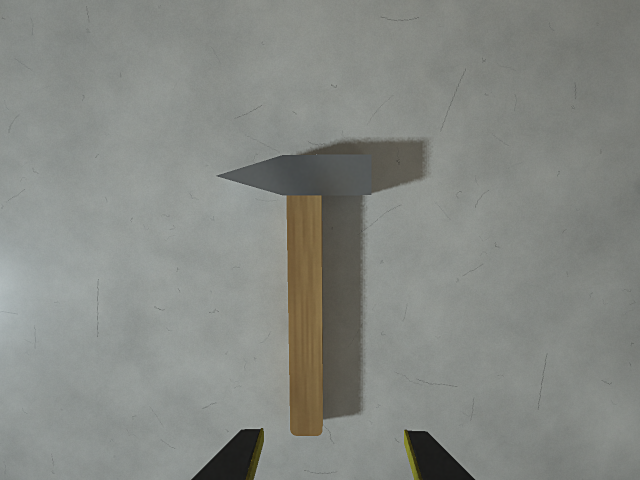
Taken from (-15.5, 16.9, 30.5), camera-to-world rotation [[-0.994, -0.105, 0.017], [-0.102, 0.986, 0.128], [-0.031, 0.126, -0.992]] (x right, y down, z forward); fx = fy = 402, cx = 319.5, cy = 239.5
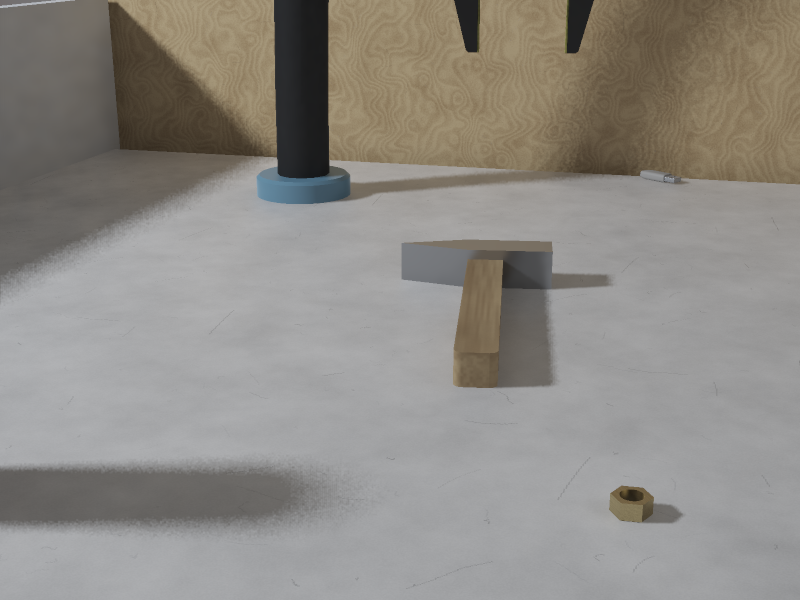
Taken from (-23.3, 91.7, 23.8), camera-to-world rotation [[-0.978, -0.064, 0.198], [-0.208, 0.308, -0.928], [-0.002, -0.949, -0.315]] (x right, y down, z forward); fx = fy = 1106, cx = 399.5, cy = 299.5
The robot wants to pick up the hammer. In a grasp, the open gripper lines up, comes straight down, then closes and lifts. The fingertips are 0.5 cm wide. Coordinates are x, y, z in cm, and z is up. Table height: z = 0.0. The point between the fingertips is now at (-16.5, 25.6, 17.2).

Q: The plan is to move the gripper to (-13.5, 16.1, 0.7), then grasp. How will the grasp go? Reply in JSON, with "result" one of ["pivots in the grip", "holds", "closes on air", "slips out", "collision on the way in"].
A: {"result": "collision on the way in"}

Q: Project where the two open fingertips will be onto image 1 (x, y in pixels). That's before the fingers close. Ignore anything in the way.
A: (272, 176) and (340, 175)

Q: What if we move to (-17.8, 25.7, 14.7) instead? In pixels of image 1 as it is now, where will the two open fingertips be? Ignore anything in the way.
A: (305, 406) and (425, 407)

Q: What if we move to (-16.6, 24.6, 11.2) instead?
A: (288, 345) and (388, 345)
